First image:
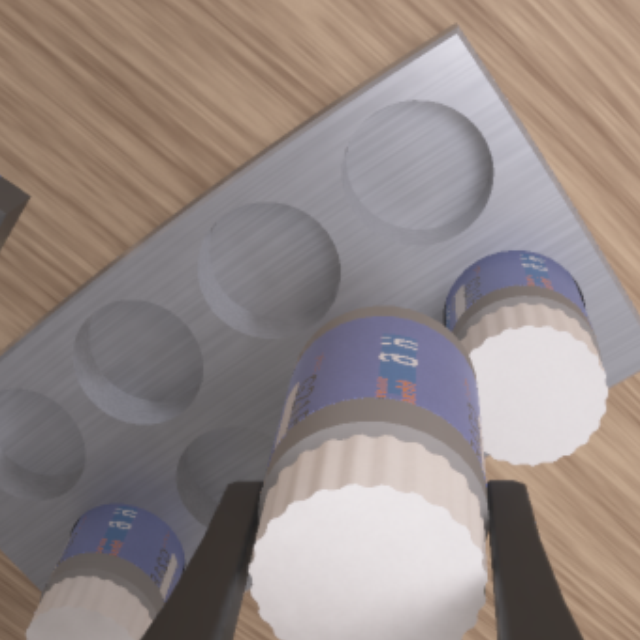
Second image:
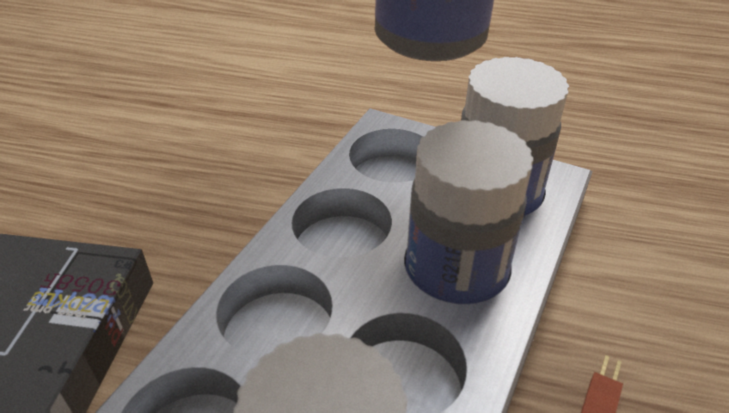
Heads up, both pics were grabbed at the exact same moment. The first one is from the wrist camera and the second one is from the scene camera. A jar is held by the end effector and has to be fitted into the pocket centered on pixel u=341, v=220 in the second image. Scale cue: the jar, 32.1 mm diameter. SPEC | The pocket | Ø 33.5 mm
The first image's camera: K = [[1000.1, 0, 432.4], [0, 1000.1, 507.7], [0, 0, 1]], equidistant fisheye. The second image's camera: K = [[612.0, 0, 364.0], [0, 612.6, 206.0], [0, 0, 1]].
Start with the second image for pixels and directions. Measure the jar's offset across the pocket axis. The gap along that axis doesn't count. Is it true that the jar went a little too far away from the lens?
Yes
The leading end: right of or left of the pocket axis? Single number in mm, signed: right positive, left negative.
26
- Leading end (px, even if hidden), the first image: (384, 386)
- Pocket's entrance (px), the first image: (268, 271)
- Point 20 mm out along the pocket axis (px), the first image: (254, 301)
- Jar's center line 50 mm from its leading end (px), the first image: (370, 557)
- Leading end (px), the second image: (430, 36)
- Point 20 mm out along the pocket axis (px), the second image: (340, 174)
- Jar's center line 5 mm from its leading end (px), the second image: (432, 19)
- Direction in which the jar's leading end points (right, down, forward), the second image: [-0.02, 0.73, 0.69]
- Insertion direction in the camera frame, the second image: [0.00, 0.74, 0.67]
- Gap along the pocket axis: 60 mm
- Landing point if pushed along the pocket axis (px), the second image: (417, 194)
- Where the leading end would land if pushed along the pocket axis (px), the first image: (396, 275)
